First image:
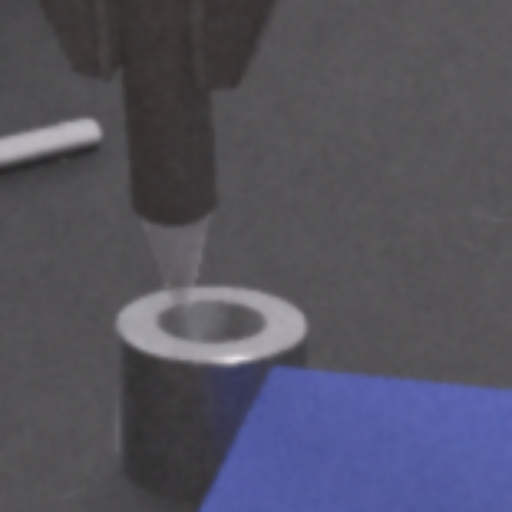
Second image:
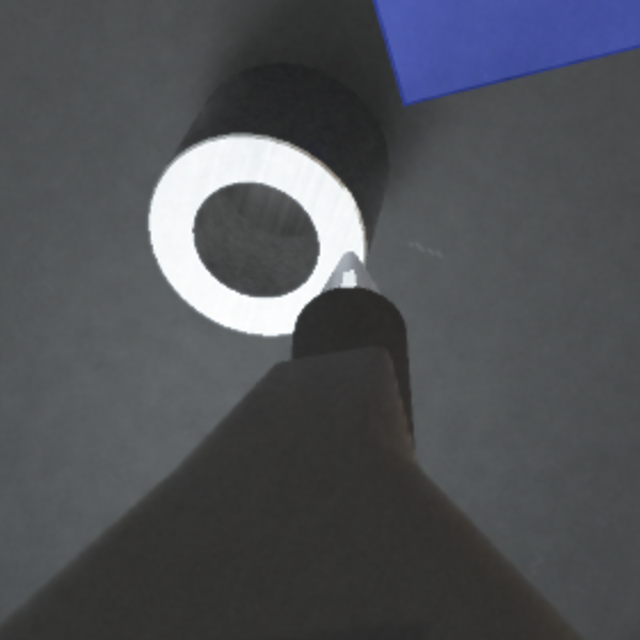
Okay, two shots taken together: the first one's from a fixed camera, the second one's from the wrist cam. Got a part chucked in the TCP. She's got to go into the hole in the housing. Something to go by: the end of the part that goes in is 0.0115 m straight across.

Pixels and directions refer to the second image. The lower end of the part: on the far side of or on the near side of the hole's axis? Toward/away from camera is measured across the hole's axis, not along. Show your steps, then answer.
The second image: leading end at (350, 258), hole at (255, 242)
The first image: leading end at (181, 310), hole at (211, 321)
Let g be the gap along the axis, d the offset away from the second image's camera, and s the offset to the right in the second image
s ≈ 12.8 mm
In the second image it looks -3.3 mm out along the axis: 0.53 g + 0.85 d - 0.06 s = -3.3
In the first image it looks 1.7 mm out along the axis: 0.92 g + 0.29 d - 0.25 s = 1.7
Solving: g = 7.8 mm, d = -7.8 mm
Answer: Near side

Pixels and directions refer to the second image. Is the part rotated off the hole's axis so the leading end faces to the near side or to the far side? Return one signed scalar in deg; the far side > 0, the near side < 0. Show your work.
Leading end at (350, 258)
20 mm back along its center line: (349, 337)
If it were straight, that would be at (324, 341)
The difference has a component of 11.5 px to the near side
At about 6.9 px/mm, that's 11.5 / 6.9 = 1.7 mm
Its tail end leans asin(1.7 / 20) = 5° that way, so its leading end points to the far side
Answer: 5

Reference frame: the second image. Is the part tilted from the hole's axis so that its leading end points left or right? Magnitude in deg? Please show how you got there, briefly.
Leading end at (350, 258)
20 mm back along its center line: (349, 337)
If it were straight, that would be at (324, 341)
The difference has a component of 21.7 px right
At about 8.33 px/mm, that's 21.7 / 8.33 = 2.6 mm
Its tail end leans asin(2.6 / 20) = 7° that way, so its leading end points left
Answer: Left, 7 deg

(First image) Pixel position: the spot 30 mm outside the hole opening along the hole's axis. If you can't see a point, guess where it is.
(210, 151)

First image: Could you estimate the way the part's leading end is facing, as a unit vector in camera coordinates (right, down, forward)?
[0.10, 0.92, 0.39]

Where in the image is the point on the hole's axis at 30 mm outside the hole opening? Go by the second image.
(203, 362)

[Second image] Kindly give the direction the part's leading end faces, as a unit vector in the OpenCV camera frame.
[-0.01, -0.64, 0.77]

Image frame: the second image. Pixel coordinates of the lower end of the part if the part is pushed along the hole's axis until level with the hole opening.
(358, 230)

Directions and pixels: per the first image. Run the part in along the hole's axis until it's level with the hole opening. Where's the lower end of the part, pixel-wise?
(181, 355)
